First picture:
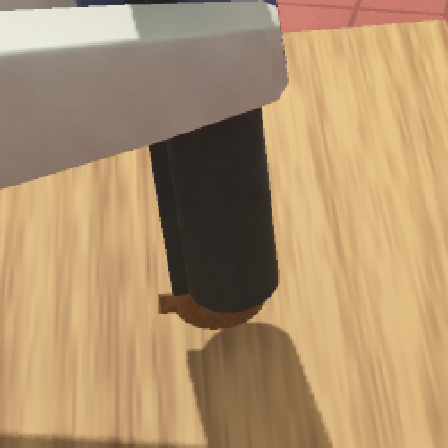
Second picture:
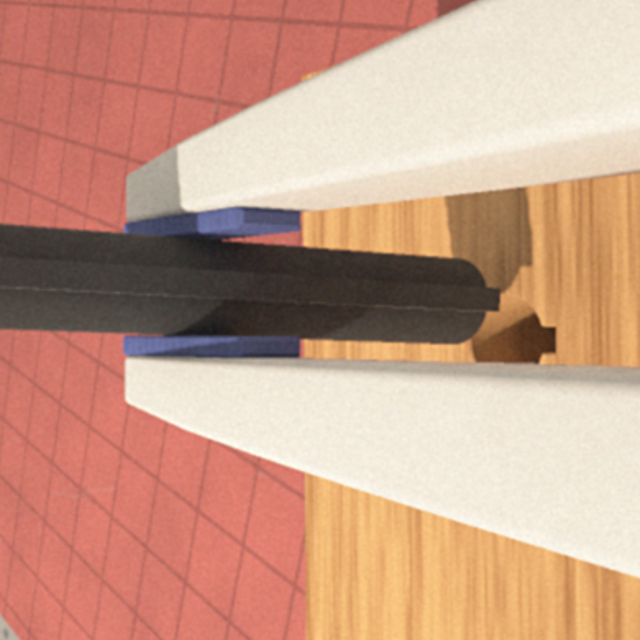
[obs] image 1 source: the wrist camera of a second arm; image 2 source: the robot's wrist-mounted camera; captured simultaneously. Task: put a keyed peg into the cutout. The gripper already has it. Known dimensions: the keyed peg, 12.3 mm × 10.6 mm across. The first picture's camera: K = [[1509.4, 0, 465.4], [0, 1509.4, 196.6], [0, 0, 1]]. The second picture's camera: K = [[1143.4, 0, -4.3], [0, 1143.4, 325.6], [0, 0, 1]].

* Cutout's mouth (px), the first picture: (219, 297)
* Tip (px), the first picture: (233, 281)
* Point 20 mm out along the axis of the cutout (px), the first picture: (203, 165)
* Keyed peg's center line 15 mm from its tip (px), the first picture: (220, 181)
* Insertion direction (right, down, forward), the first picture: [-0.01, 0.79, 0.61]
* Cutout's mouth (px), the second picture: (505, 340)
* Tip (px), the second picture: (453, 301)
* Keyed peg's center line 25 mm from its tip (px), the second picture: (287, 292)
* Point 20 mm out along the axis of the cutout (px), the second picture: (377, 340)
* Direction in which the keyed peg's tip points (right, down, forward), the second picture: [0.91, 0.03, 0.41]
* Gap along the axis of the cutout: 0.63 cm
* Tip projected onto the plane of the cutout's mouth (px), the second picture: (492, 302)
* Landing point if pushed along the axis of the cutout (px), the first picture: (237, 321)

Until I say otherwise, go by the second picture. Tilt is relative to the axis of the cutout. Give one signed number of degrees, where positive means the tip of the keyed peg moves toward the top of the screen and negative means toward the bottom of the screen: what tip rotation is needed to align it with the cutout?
2

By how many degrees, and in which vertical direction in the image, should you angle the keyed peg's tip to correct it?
2° up

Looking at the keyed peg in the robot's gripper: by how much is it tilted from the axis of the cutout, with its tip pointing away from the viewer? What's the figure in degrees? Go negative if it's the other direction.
1

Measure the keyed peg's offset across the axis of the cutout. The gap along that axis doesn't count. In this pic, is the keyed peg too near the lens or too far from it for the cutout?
Too far

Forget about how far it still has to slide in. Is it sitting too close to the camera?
No

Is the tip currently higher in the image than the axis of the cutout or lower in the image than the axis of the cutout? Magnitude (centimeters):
0.47 cm higher
